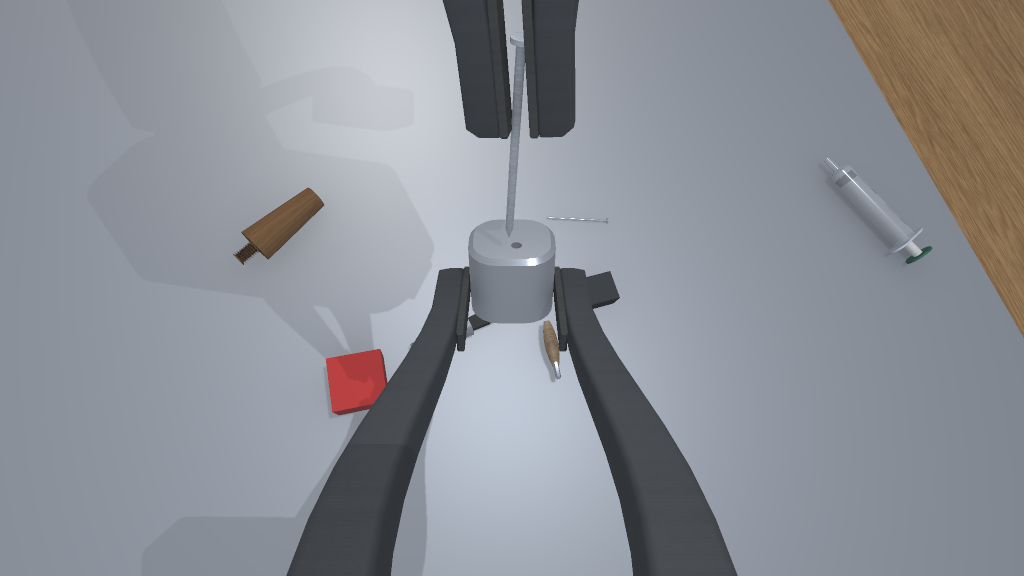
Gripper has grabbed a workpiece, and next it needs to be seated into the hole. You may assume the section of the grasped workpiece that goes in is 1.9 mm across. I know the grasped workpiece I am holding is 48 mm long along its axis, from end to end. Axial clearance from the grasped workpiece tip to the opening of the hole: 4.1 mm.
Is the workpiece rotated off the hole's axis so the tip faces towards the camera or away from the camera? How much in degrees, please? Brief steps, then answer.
Tip at (508, 237)
30 mm back along its center line: (515, 127)
If it were straight, that would be at (508, 120)
The difference has a component of 6.6 px towards the camera
At about 1.96 px/mm, that's 6.6 / 1.96 = 3.4 mm
Its back end leans asin(3.4 / 30) = 7° that way, so its tip points away from the camera
Answer: Away, 7°
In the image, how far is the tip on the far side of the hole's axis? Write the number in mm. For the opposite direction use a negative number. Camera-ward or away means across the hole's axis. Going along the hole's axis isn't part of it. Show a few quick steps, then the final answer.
Tip at (508, 237), hole at (516, 245)
Gap along the axis ≈ 4.1 mm
Pushed straight in, it lands at (508, 250)
Its miss has a component of 5.4 px towards the camera
Scale that way ≈ 2.31 px/mm
Offset = 5.4 / 2.31 = 2.3 mm
Answer: -2.3
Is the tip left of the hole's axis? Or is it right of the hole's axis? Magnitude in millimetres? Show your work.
Tip at (508, 237), hole at (516, 245)
Gap along the axis ≈ 4.1 mm
Pushed straight in, it lands at (508, 250)
Its miss has a component of 7.7 px left
Scale that way ≈ 3.93 px/mm
Offset = 7.7 / 3.93 = 2.0 mm
Answer: Left, 2.0 mm
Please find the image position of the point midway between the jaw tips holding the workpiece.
(521, 133)
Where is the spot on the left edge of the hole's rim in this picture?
(511, 245)
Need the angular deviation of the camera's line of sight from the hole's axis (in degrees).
54°
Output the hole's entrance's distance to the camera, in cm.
13.8 cm
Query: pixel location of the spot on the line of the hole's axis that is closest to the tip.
(516, 231)
